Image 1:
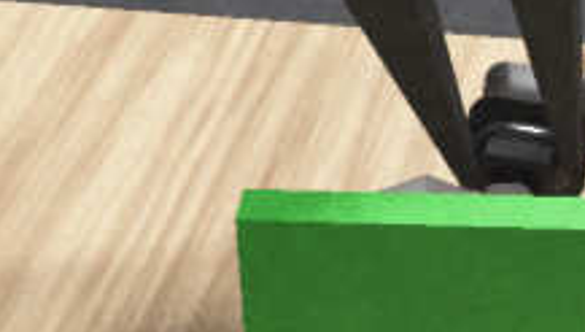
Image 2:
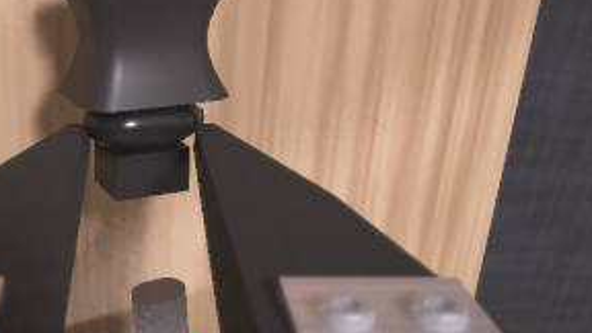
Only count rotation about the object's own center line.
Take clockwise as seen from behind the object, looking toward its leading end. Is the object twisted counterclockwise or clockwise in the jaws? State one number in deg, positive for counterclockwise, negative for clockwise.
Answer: 22
